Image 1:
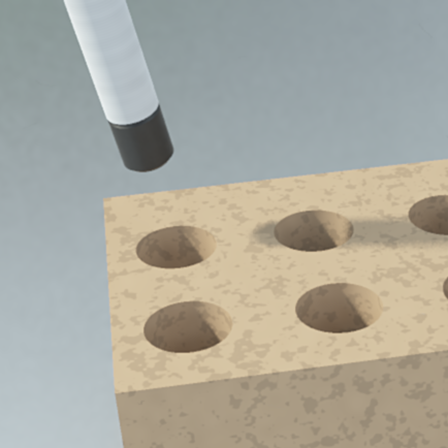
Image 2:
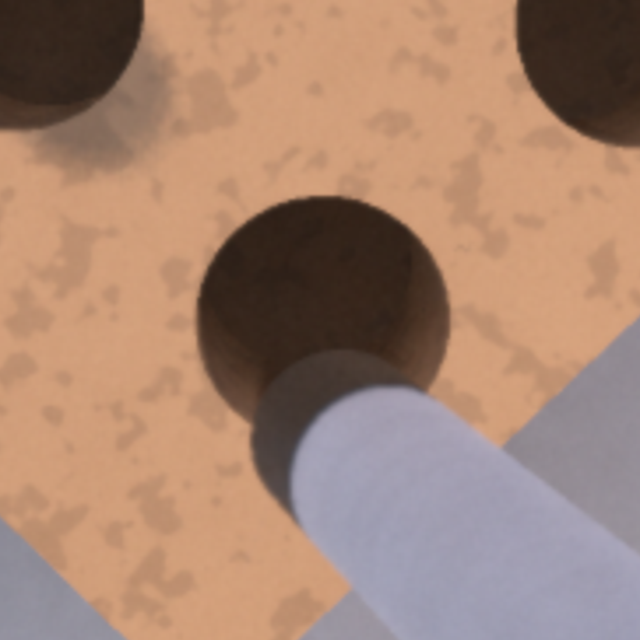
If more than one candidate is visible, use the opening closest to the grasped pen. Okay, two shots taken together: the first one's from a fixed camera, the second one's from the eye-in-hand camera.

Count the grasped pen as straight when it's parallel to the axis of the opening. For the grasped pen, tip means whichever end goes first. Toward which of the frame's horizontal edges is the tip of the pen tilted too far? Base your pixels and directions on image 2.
Toward the top edge
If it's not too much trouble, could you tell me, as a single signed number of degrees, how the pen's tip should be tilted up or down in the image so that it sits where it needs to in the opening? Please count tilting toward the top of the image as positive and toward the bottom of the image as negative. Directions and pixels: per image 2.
-4°
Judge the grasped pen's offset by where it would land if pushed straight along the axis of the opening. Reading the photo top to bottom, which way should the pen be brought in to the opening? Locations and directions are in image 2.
Toward the top
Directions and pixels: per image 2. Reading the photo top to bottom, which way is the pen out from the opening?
Toward the bottom
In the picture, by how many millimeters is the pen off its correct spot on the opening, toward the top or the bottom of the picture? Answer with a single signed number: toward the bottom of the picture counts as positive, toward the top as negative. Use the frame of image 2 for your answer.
+4.6 mm
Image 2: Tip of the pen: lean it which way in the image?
Right
